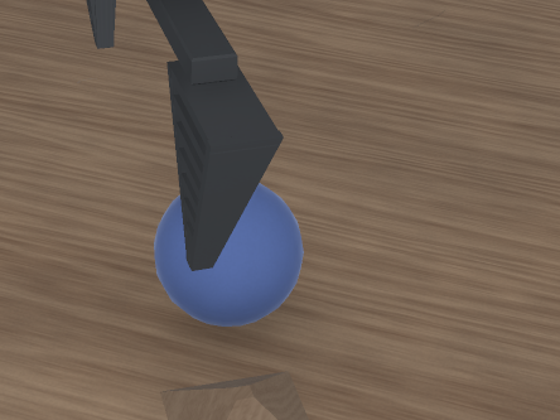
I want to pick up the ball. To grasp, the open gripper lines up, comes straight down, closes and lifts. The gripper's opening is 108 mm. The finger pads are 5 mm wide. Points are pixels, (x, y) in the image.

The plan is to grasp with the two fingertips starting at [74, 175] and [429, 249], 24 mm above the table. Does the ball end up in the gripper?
No
